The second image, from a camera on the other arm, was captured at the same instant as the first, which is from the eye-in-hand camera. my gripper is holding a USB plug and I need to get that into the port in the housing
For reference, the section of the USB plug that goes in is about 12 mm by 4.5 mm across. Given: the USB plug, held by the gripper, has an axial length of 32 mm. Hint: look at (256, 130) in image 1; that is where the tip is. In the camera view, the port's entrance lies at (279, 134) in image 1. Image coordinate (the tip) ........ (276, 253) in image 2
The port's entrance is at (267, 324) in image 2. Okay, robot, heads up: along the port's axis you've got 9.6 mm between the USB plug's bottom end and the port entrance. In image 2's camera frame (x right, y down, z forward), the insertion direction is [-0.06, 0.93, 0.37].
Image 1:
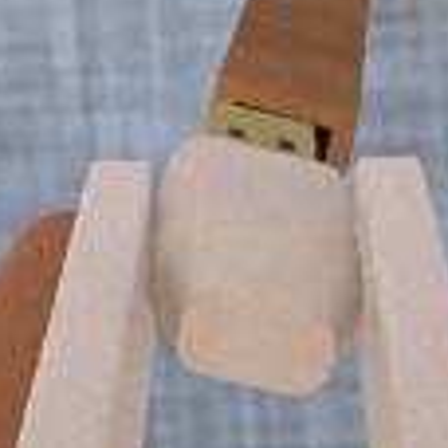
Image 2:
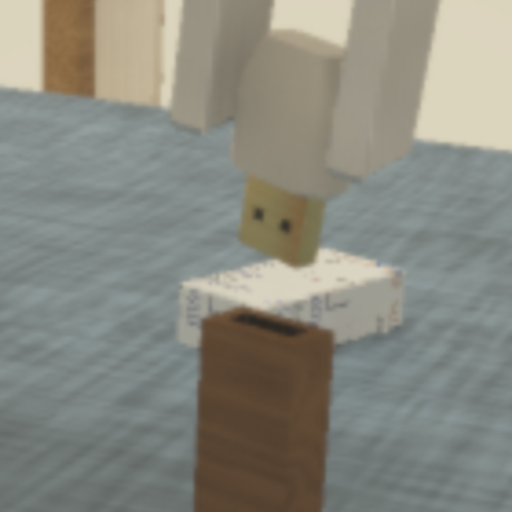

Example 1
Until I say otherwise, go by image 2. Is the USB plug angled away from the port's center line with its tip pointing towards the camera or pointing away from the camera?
Away
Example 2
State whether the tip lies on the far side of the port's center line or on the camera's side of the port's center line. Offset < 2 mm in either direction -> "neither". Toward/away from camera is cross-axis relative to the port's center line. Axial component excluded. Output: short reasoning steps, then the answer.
Image 2: tip at (276, 253), port at (267, 324)
Image 1: tip at (256, 130), port at (279, 134)
Let g be the gap along the axis, d the offset away from image 2's camera, and s the offset to the right in image 2
s ≈ 0.7 mm
In image 2 it looks 10.6 mm out along the axis: 0.96 g + 0.29 d = 10.6
In image 1 it looks 0.2 mm out along the axis: 0.44 g - 0.71 d - 0.55 s = 0.2
Solving: g = 9.5 mm, d = 5.1 mm
Answer: Far side
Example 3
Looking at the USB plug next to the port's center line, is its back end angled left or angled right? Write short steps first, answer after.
Tip at (276, 253)
30 mm back along its center line: (307, 55)
If it were straight, that would be at (288, 48)
The difference has a component of 19.2 px right
At about 7.07 px/mm, that's 19.2 / 7.07 = 2.7 mm
Its back end leans asin(2.7 / 30) = 5° that way, so its tip points left
Answer: Right
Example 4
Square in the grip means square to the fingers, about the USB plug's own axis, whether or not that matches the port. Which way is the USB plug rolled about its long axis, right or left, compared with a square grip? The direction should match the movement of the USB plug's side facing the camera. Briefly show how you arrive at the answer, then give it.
Across its tip, its midline runs from (246, 239) to (306, 267)
Square in the fingers, that would run from (240, 241) to (312, 264)
So it's rolled about 15° left
Answer: Left
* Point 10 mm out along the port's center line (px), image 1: (269, 177)
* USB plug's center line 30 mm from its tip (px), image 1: (255, 327)
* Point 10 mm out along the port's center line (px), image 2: (271, 259)
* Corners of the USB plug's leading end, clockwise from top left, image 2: (236, 242), (256, 236), (316, 264), (296, 270)
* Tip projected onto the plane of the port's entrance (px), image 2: (272, 315)
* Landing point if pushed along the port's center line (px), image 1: (266, 91)
